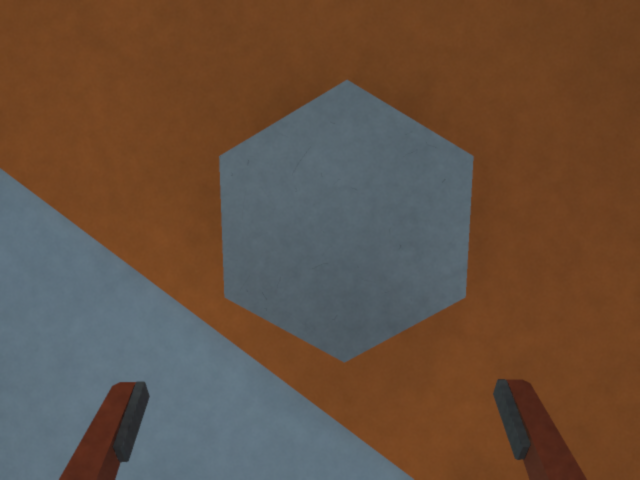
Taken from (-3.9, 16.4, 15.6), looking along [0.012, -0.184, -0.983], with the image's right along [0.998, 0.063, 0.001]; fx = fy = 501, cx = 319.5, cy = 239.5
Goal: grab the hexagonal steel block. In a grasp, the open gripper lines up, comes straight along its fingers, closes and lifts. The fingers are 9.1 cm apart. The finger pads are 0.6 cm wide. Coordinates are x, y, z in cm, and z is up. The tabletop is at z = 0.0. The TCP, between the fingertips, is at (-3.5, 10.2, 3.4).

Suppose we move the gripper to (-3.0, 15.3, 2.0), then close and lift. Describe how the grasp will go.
It's held firmly, and lifts cleanly.

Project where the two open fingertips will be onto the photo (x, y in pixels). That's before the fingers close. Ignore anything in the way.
(183, 189) and (520, 187)

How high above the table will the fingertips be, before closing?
2.0 cm
